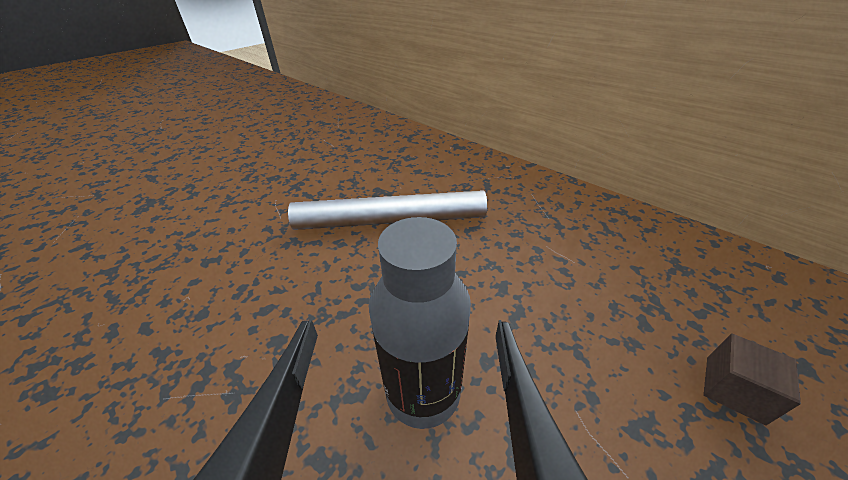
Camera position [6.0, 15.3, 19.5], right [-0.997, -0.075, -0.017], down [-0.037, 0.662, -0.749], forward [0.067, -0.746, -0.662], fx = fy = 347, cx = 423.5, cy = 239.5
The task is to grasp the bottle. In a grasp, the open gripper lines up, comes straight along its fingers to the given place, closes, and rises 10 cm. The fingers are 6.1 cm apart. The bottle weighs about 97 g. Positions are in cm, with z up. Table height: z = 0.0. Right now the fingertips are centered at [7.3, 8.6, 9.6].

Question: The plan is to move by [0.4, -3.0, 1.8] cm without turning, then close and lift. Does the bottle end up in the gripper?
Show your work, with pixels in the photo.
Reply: Open fingertips: [318, 227] and [485, 227]
Their height above the table: 11.4 cm
Way in: clear.
The fingers overlap it by 2.0 cm from their tips.
Width at the pads: 2.7 cm
Once gripped, the pads press on it head-on.
Weight: about 97 g
Center of mass: [421, 340]
The pads can hold that.
Answer: Yes

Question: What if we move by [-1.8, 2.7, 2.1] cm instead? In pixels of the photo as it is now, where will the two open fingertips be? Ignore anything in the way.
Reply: [334, 377] and [598, 380]

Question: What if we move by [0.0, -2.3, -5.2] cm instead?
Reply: [353, 348] and [479, 349]

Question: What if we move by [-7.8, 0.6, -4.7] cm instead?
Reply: [527, 420] and [683, 422]

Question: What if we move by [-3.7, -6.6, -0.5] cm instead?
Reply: [434, 221] and [562, 221]

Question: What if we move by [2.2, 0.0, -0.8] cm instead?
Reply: [260, 337] and [431, 338]

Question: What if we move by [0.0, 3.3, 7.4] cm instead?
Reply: [101, 210] and [593, 208]

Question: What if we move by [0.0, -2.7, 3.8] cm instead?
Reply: [314, 187] and [504, 186]

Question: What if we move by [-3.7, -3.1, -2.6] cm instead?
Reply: [430, 306] and [568, 307]
